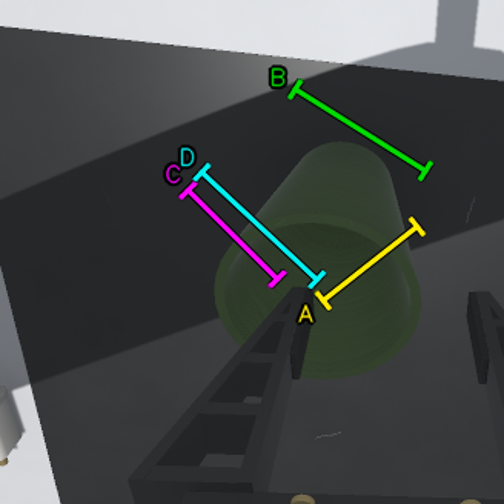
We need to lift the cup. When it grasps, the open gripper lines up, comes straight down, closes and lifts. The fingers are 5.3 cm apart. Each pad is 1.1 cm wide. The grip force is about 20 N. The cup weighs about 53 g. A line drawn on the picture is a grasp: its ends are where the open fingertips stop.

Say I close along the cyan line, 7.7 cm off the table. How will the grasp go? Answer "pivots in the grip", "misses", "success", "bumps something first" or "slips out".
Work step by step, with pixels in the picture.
Open fingertips: (201, 172) and (316, 279)
Way in: clear.
The fingers overlap it by 0.7 cm from their tips.
Width at the pads: 0.4 cm
Once gripped, the pads press on it about 5° from head-on.
Weight: about 53 g
Center of mass: (333, 232), 3.2 cm horizontally from the middle of where it's gripped
The pads can hold that.
Answer: success
